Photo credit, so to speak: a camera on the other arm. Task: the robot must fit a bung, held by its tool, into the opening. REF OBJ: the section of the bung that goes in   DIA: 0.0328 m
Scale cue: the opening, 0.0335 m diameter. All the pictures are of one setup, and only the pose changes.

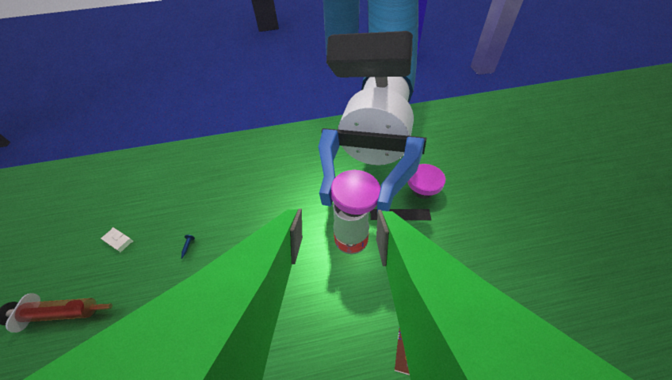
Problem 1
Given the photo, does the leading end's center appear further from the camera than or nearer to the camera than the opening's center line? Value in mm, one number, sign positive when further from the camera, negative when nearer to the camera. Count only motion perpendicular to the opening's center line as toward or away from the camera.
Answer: -1.1
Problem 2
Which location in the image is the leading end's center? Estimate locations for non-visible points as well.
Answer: (353, 205)
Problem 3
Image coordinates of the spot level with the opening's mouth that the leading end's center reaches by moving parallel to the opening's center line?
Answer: (353, 206)
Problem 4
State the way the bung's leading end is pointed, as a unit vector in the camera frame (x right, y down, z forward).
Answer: [-0.04, 0.61, 0.79]

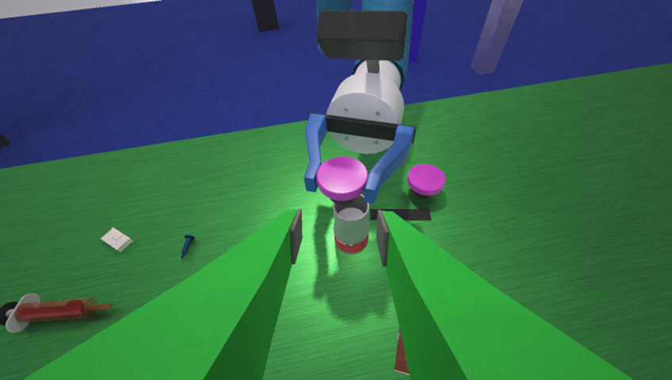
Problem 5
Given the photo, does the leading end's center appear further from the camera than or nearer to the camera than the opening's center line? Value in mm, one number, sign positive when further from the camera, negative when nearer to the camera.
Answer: 2.5
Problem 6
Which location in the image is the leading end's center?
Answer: (342, 193)
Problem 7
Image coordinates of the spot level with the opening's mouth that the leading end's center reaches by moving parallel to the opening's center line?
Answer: (343, 203)
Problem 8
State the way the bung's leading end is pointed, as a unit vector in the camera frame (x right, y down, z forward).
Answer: [0.04, 0.63, 0.77]

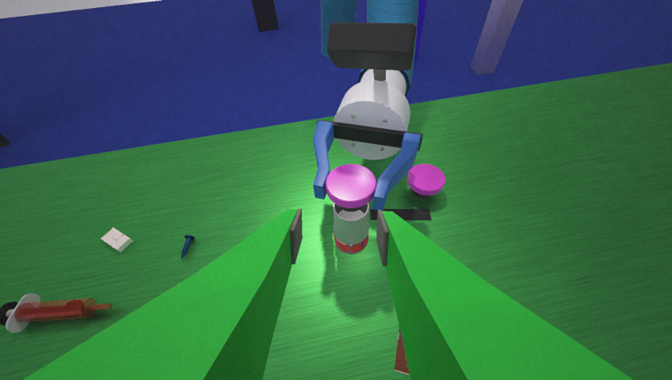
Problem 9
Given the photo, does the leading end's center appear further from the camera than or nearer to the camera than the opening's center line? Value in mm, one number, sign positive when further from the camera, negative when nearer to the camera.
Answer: 0.0
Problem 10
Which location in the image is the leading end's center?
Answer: (350, 200)
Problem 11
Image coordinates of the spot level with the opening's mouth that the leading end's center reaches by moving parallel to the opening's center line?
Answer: (351, 205)
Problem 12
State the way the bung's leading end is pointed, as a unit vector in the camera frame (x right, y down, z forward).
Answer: [0.04, 0.63, 0.77]

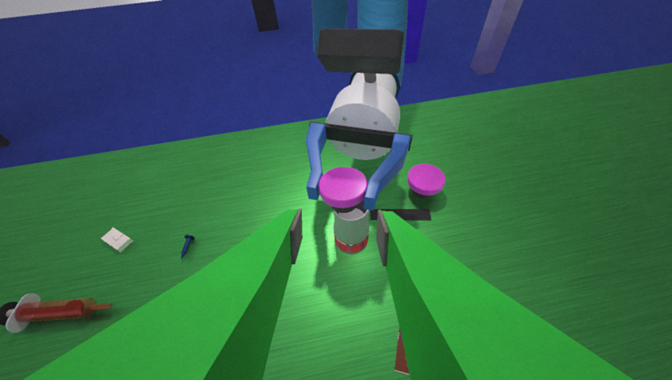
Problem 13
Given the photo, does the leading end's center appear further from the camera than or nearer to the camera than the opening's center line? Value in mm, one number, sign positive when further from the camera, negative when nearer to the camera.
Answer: 3.1
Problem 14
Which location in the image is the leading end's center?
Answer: (344, 202)
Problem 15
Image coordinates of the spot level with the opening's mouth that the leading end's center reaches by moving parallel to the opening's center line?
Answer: (344, 203)
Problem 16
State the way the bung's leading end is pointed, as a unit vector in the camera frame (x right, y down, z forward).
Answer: [0.06, 0.68, 0.73]

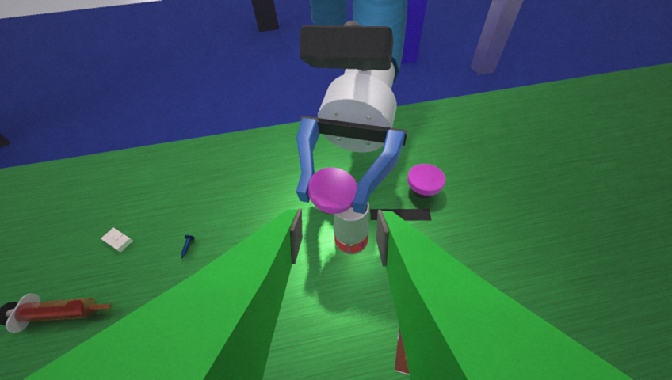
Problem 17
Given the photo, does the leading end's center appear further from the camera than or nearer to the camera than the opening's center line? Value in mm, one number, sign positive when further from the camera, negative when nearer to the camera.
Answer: 3.4
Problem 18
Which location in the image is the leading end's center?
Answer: (329, 201)
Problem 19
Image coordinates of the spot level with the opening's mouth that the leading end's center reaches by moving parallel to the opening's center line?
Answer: (329, 203)
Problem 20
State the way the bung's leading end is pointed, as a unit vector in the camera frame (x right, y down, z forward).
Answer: [-0.16, 0.53, 0.83]

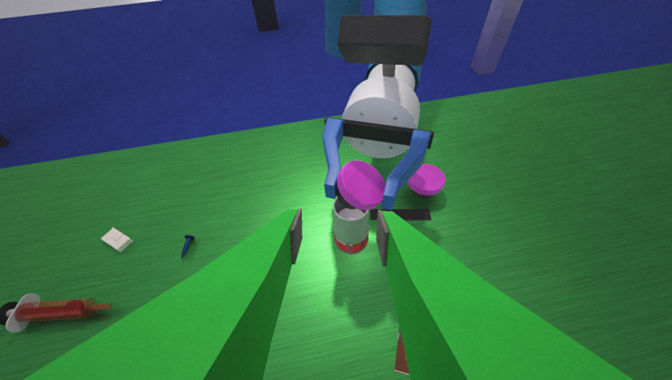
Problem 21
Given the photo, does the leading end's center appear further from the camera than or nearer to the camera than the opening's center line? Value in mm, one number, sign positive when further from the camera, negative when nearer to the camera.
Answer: -1.9
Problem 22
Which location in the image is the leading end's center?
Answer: (349, 196)
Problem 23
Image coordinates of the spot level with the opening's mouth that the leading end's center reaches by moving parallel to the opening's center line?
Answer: (349, 206)
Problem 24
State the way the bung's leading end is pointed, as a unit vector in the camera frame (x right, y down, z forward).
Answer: [-0.46, 0.47, 0.76]
